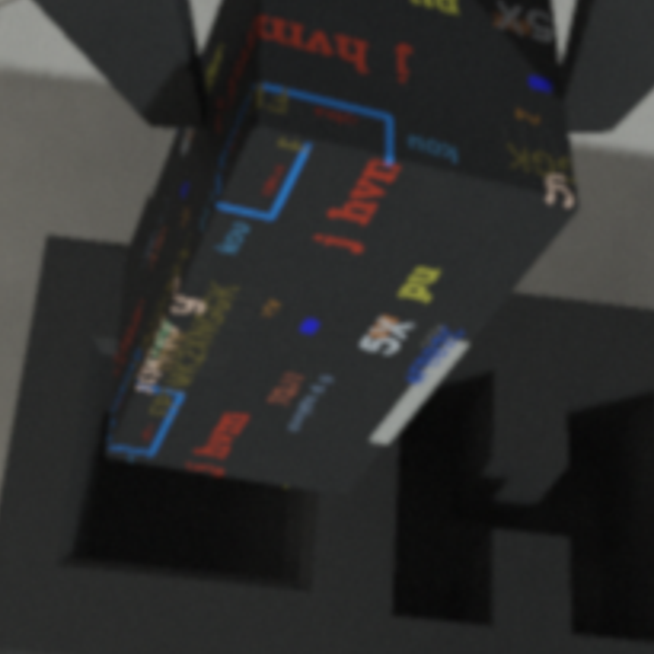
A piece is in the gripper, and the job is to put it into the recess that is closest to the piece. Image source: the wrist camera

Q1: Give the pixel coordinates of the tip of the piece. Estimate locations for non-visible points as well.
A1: (232, 372)
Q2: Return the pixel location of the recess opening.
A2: (198, 460)
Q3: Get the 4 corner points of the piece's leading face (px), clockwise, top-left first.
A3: (128, 257), (340, 300), (340, 493), (108, 455)
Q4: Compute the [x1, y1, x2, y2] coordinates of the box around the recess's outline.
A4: [70, 348, 314, 578]
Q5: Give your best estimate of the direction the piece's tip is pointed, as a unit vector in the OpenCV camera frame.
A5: [-0.32, 0.50, 0.81]
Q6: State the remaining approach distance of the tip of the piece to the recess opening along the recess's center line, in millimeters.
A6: 35.8 mm
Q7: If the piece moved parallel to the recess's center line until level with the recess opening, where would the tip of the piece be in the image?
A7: (215, 466)
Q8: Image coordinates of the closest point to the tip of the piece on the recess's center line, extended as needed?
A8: (211, 364)
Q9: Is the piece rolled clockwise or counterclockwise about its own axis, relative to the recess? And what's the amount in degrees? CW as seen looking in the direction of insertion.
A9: counterclockwise, 2 deg
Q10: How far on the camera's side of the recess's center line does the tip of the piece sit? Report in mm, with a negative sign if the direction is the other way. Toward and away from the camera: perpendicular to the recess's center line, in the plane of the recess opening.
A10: +0.7
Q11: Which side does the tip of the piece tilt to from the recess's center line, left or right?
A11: left
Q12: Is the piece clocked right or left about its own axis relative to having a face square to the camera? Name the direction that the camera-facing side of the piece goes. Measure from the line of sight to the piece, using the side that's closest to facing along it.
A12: right
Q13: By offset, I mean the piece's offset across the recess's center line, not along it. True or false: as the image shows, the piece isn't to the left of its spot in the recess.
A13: True
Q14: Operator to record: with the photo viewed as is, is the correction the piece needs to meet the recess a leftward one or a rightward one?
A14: Leftward
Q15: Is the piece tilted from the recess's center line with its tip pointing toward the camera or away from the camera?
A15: toward
